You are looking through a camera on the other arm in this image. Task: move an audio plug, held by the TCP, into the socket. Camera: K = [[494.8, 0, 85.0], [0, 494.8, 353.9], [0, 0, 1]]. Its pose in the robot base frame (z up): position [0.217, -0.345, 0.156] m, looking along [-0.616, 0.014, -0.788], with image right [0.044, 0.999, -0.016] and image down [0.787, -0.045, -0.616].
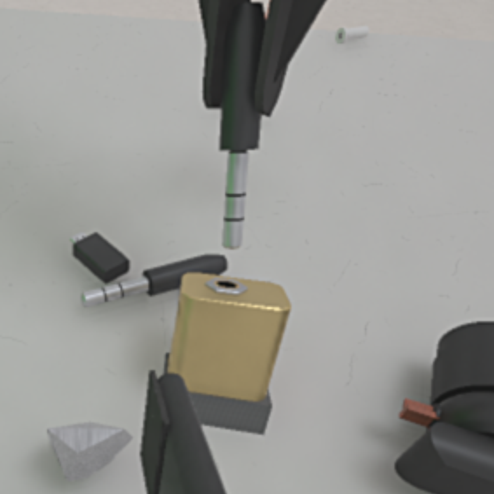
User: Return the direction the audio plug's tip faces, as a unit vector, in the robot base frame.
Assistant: [0.47, 0.02, -0.88]
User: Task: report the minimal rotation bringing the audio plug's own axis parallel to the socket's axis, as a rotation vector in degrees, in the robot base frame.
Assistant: [-6, 5, -3]
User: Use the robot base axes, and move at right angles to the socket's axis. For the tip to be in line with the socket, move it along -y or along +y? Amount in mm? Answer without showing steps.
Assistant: 0.2 mm -y
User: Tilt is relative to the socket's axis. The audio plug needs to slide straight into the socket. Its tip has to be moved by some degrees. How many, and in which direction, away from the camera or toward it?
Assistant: 2 degrees, away from the camera.
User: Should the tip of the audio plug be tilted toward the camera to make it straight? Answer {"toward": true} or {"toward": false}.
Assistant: {"toward": false}
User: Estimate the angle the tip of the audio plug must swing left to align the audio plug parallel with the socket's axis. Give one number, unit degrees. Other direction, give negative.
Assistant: +8
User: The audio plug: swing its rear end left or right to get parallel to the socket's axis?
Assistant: Right
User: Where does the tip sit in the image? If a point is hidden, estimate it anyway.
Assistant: [231, 247]
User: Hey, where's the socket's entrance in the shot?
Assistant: [226, 284]
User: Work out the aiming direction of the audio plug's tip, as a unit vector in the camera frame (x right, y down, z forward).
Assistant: [0.05, 0.91, 0.41]
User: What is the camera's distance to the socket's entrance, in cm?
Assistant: 17.5 cm
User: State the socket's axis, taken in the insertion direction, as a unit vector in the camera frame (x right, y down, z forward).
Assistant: [-0.06, 0.87, 0.48]
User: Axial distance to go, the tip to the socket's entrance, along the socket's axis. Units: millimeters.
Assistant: 11.7 mm
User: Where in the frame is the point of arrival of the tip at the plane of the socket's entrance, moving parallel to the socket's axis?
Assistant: [224, 281]
